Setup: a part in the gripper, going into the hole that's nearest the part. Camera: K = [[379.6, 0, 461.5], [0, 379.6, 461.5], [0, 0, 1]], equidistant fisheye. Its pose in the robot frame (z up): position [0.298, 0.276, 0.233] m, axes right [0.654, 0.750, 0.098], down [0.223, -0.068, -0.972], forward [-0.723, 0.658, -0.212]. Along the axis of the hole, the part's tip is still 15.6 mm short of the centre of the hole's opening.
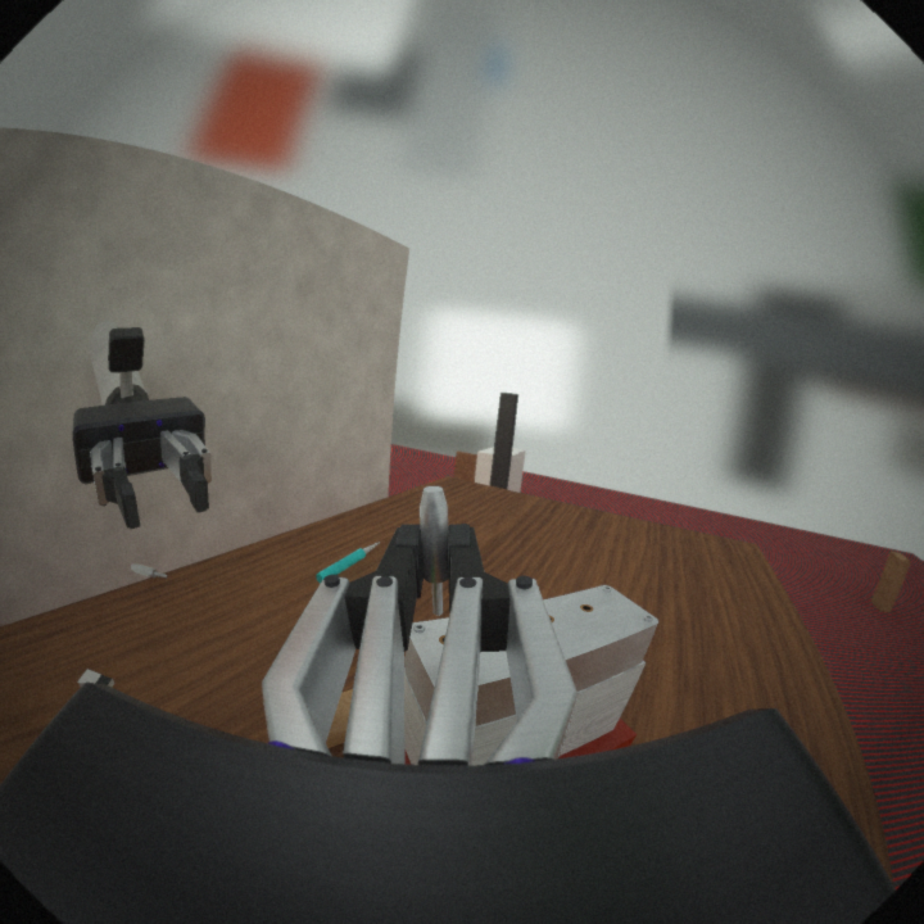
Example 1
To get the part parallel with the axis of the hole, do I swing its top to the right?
yes

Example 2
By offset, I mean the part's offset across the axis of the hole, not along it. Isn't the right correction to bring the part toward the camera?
No

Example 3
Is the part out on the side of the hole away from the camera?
No
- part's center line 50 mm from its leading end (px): [433, 498]

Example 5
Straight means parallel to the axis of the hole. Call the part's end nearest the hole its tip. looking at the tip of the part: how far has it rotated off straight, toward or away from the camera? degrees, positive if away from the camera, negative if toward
+3.0°

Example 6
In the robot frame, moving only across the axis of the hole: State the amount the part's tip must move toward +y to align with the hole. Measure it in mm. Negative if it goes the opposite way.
5.1
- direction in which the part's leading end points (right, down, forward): [0.01, 0.96, 0.26]

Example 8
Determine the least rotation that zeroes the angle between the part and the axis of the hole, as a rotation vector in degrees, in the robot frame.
[-6, 2, 0]

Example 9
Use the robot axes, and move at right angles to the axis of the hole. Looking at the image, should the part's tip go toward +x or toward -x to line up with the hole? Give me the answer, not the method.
+x

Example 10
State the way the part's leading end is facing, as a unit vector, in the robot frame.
[0.03, 0.11, -0.99]
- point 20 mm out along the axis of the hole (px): [451, 602]
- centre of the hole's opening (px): [447, 640]
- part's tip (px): [438, 613]
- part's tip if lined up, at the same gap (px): [450, 611]
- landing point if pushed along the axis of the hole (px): [435, 642]

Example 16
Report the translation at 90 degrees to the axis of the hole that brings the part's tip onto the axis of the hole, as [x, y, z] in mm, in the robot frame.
[1.6, 5.1, 0.0]
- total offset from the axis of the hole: 5.3 mm
